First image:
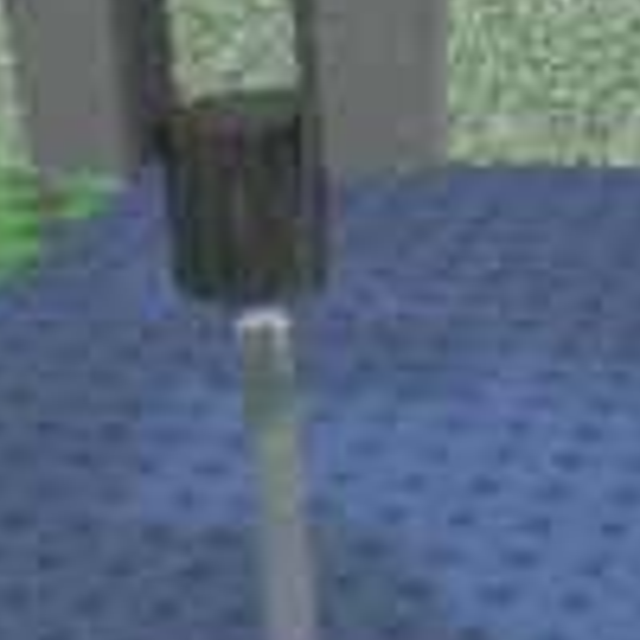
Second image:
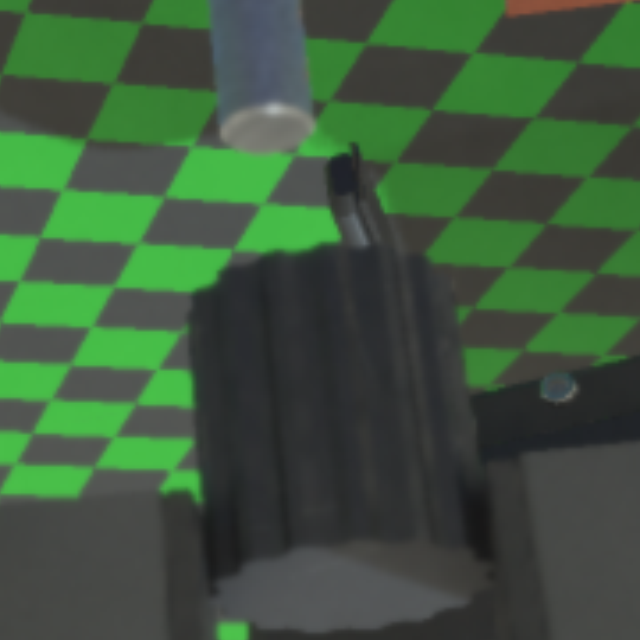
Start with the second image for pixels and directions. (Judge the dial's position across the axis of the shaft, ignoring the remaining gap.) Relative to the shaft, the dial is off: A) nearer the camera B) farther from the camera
B
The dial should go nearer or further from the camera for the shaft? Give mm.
Nearer, 7.1 mm.
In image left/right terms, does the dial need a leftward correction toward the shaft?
Yes
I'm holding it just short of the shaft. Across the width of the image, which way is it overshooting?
To the right.
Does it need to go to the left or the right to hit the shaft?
left
